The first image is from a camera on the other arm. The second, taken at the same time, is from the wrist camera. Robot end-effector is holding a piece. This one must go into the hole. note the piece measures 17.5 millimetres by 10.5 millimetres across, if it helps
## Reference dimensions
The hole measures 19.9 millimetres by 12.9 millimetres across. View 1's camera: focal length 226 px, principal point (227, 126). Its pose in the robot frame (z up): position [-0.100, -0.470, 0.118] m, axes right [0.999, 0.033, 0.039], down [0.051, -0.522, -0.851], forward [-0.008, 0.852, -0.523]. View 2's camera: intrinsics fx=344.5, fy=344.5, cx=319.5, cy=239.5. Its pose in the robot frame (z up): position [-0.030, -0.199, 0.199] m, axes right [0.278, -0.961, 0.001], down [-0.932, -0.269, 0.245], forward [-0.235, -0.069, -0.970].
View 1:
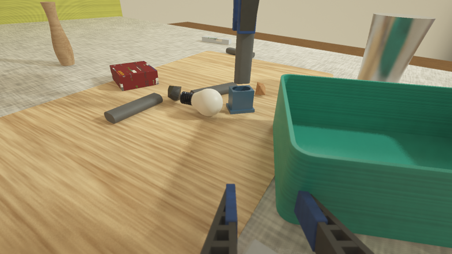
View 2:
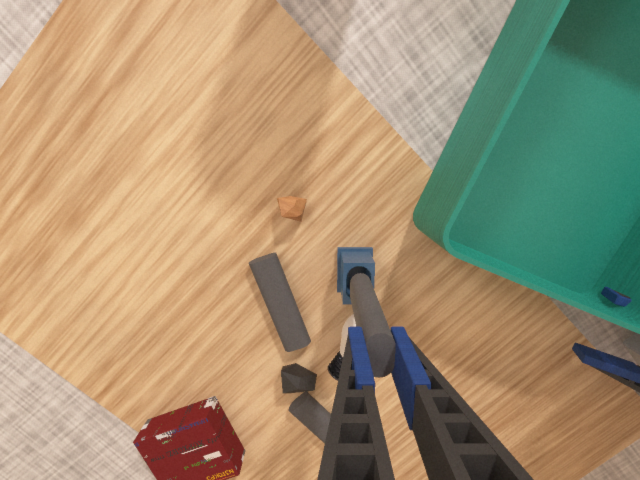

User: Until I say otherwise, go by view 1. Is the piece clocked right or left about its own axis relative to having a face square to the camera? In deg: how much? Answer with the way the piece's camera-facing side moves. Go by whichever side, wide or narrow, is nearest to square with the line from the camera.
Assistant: Can't tell exactly from this view: somewhere between 14° right and 43° right. I'd look again from closer, or from another side.
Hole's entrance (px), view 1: (241, 88)
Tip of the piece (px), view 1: (241, 82)
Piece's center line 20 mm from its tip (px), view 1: (243, 63)
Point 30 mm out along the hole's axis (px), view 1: (243, 60)
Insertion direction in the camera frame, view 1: [-0.04, 0.85, 0.52]
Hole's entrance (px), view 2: (358, 284)
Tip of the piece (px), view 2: (360, 289)
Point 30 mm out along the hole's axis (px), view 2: (366, 308)
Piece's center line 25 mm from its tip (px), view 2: (366, 310)
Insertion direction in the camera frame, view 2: [0.00, -0.24, 0.97]
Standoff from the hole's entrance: 7 mm
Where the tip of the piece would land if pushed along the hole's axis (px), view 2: (358, 284)
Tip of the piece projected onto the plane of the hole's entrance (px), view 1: (241, 88)
